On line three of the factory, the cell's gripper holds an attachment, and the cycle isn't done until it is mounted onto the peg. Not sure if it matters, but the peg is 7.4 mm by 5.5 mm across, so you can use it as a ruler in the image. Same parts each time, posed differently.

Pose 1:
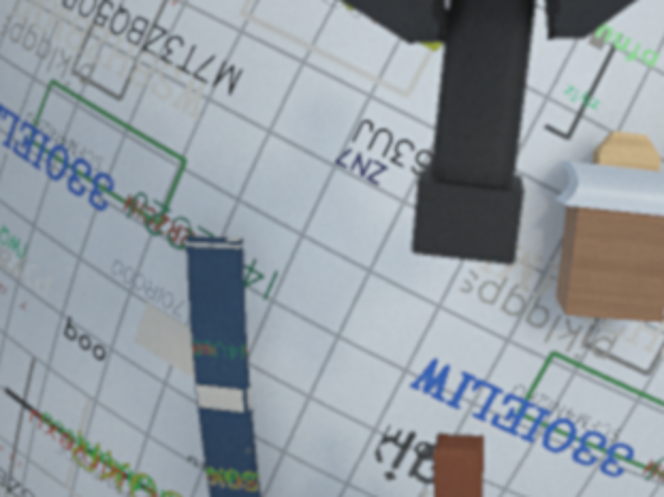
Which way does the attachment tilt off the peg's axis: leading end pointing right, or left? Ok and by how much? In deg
Left, 4.5°
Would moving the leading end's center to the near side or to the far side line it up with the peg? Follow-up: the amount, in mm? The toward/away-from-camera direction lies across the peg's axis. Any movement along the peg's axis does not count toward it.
Far side, 2 mm
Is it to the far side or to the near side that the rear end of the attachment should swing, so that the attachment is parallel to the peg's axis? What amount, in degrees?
0.0°

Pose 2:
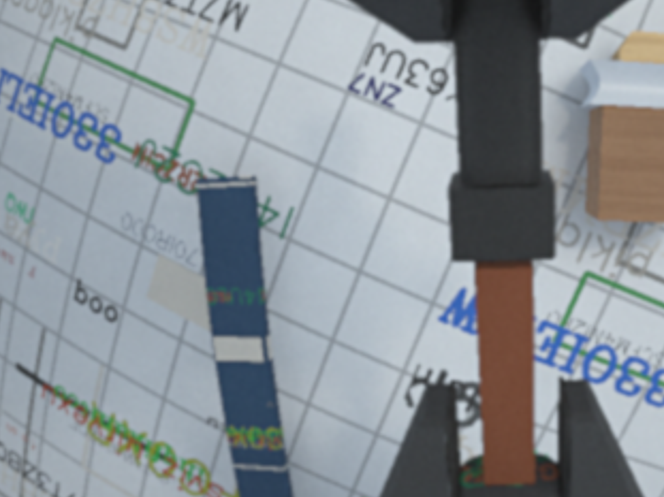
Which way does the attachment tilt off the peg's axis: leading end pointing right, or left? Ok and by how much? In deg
0.0°
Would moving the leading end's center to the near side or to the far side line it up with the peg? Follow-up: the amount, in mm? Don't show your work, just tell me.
0 mm
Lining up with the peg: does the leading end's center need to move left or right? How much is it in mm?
0 mm
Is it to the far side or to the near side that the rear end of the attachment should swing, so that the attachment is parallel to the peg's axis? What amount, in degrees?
0.0°

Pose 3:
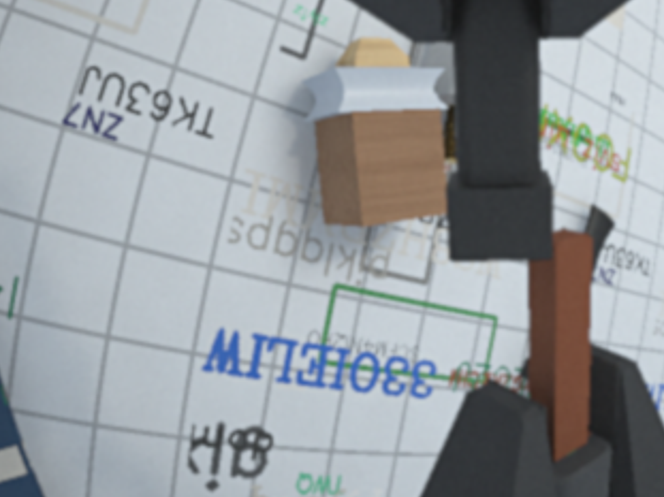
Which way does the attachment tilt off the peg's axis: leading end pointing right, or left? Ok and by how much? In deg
Left, 0.6°
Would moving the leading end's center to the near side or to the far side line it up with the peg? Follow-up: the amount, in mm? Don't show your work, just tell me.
Far side, 6 mm
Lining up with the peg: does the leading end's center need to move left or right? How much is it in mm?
Right, 8 mm
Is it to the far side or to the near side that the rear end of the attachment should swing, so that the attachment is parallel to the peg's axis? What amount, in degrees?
Far side, 0.3°

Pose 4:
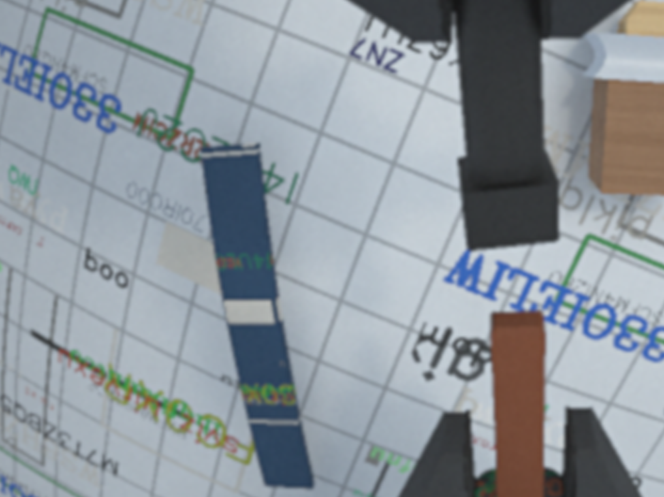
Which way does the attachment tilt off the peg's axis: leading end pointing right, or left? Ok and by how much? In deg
Right, 1.4°
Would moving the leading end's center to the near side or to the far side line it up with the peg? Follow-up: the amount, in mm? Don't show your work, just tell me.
Near side, 8 mm
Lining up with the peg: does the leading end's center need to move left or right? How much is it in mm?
Right, 1 mm
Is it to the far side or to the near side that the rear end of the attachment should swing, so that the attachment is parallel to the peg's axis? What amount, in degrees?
Far side, 7.6°

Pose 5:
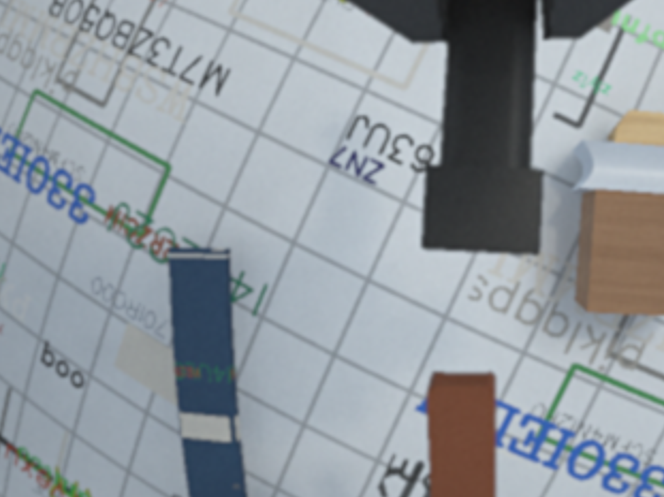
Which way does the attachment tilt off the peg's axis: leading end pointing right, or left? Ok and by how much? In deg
Left, 3.3°
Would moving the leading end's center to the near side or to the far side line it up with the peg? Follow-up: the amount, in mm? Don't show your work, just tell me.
Near side, 6 mm
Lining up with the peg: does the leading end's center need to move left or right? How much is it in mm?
Left, 2 mm
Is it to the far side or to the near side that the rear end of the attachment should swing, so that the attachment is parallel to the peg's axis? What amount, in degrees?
Near side, 11.1°

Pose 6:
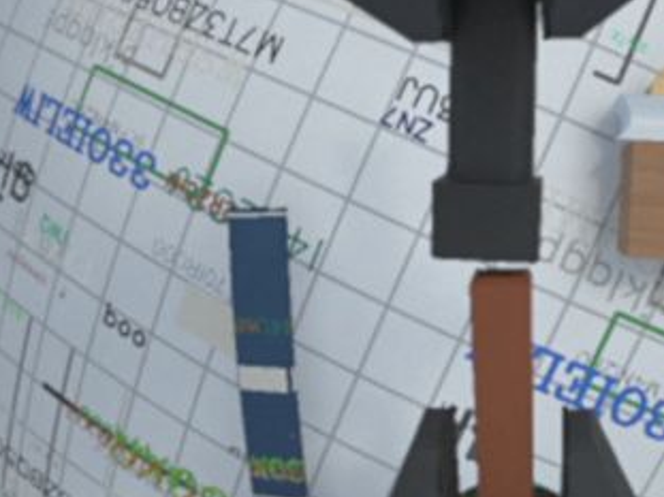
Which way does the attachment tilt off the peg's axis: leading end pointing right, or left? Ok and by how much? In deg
Left, 3.2°
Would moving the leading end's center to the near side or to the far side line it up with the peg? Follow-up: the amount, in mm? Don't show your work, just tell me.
0 mm
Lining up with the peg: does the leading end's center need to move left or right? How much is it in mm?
Right, 1 mm
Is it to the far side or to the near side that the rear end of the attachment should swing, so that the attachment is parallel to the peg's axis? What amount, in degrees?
Near side, 0.9°

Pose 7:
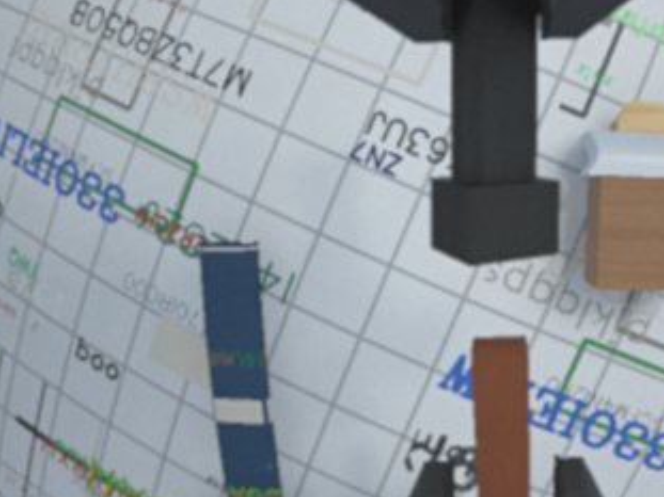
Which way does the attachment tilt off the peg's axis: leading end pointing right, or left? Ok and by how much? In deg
Left, 2.1°
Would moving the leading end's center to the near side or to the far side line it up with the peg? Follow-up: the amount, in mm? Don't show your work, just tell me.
Far side, 2 mm
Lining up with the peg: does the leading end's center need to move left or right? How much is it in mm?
0 mm
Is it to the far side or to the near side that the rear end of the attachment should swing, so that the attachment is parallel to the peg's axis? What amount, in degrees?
0.0°

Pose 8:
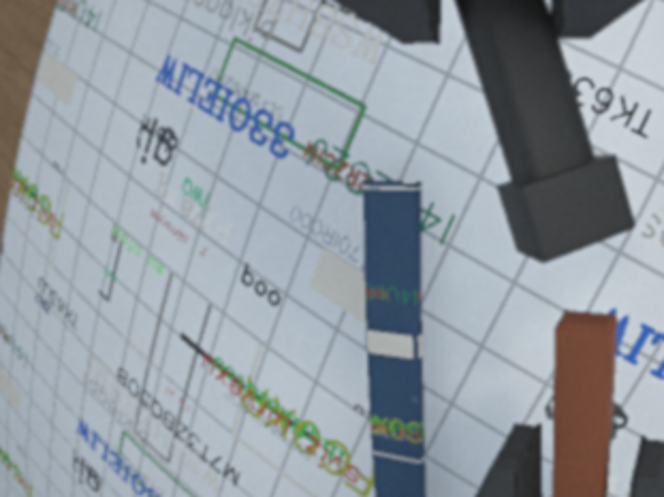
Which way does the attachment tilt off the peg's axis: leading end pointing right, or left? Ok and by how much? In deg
Right, 16.4°
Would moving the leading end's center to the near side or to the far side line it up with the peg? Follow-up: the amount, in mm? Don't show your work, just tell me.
Far side, 1 mm
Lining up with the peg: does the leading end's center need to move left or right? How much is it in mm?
Right, 2 mm
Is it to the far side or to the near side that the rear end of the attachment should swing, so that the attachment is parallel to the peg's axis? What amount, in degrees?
Near side, 4.0°
